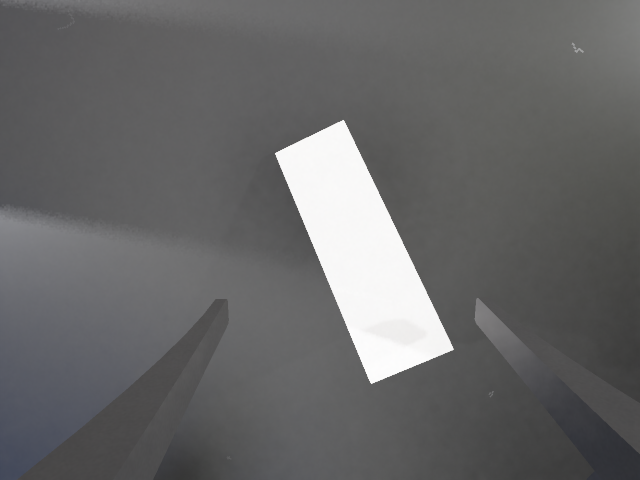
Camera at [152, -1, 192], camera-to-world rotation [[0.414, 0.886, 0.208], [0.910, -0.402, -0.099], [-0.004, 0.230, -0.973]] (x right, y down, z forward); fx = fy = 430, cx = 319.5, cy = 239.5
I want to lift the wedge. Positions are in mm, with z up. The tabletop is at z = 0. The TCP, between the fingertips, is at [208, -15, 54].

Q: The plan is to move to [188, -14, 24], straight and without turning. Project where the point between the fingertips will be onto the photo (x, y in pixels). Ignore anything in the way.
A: [330, 235]

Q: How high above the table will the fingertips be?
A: 24 mm

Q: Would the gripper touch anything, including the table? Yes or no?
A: No
